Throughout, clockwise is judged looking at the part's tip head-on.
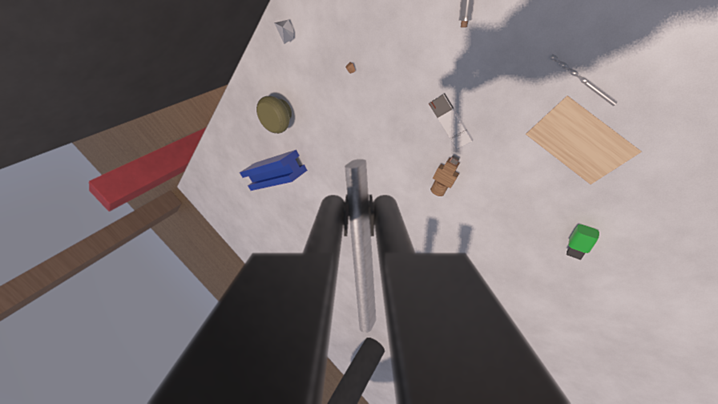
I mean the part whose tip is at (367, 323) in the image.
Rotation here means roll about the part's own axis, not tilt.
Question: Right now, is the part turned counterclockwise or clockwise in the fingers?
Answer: Counterclockwise

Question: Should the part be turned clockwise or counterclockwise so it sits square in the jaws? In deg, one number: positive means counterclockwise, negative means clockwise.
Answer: -23
